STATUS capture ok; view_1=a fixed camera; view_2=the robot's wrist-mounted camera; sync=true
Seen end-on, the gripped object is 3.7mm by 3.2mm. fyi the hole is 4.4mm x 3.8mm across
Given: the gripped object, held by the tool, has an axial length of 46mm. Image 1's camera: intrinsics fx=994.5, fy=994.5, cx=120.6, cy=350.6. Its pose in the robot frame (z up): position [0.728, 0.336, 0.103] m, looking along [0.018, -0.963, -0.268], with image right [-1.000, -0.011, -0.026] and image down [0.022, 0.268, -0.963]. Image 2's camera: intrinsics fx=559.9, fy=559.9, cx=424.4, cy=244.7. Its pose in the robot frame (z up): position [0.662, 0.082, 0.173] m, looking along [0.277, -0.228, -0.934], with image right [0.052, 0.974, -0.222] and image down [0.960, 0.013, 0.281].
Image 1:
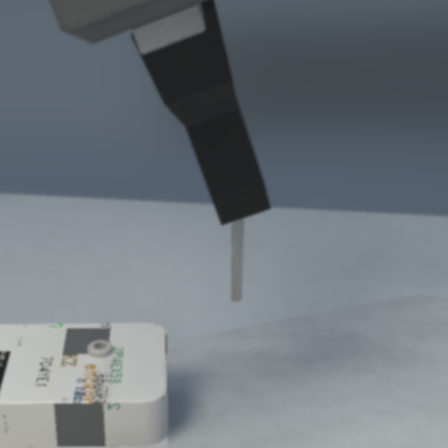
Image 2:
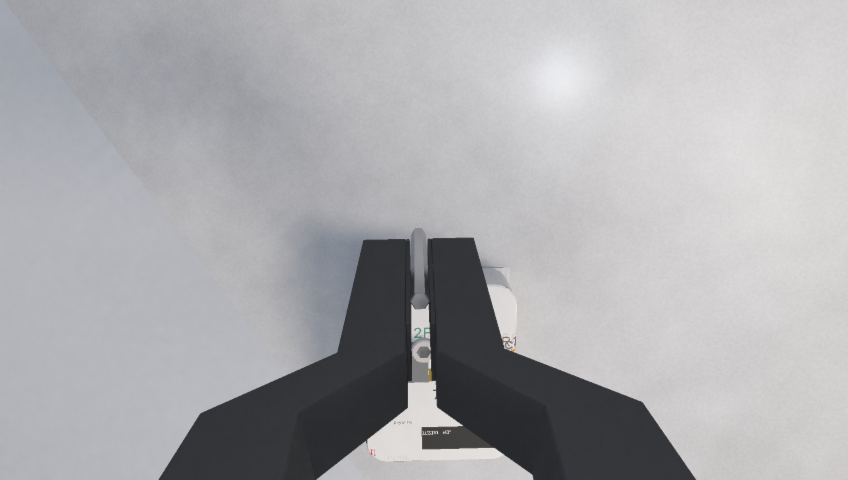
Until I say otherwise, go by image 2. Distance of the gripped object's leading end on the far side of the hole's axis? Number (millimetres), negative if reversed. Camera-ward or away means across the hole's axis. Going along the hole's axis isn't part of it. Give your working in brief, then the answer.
Image 2: tip at [418, 234], hole at [423, 352]
Image 1: tip at [236, 299], hole at [99, 345]
Let g be the gap along the axis, d the offset away from image 2's camera, and s the offset to the right in image 2
s ≈ -0.5 mm
In image 2 it looks -29.8 mm out along the axis: 0.46 g + 0.89 d = -29.8
In image 1 it looks 11.5 mm out along the axis: 0.87 g + 0.04 d - 0.48 s = 11.5
Solving: g = 14.8 mm, d = -41.2 mm
So: -41.2
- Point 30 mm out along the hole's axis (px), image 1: [95, 255]
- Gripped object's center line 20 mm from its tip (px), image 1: [237, 237]
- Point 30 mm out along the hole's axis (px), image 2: [425, 407]
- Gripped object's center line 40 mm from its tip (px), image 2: [419, 290]
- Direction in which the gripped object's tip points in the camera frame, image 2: [-0.02, -0.28, 0.96]
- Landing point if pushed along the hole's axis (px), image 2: [418, 220]
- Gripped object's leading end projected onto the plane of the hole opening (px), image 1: [235, 342]
